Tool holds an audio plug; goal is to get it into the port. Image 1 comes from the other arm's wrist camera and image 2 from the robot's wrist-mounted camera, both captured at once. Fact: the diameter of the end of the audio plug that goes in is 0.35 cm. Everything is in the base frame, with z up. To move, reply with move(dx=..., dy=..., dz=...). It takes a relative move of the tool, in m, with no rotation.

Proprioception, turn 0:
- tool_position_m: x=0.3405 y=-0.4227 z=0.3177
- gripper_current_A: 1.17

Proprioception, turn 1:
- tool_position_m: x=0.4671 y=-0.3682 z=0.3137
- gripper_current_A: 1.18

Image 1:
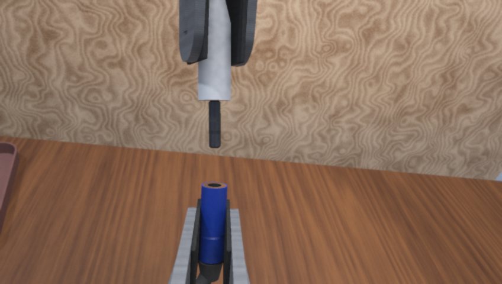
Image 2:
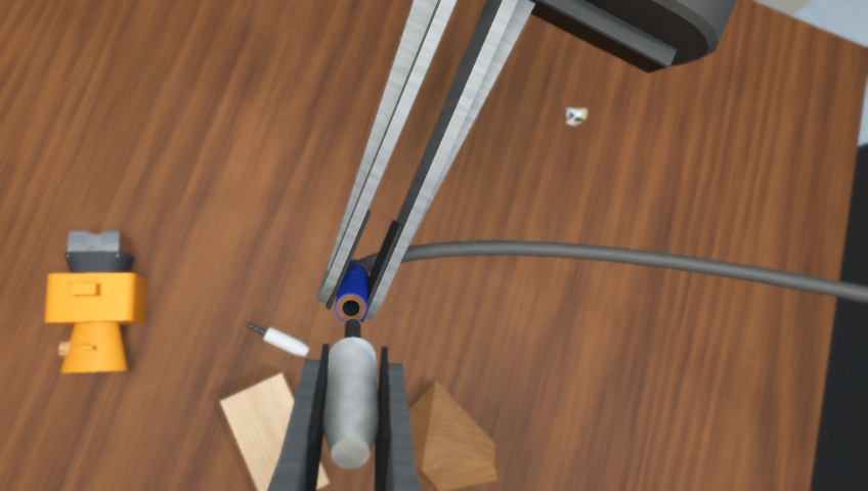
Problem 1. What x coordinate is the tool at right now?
0.4671 m

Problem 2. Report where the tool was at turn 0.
x=0.3405 y=-0.4227 z=0.3177
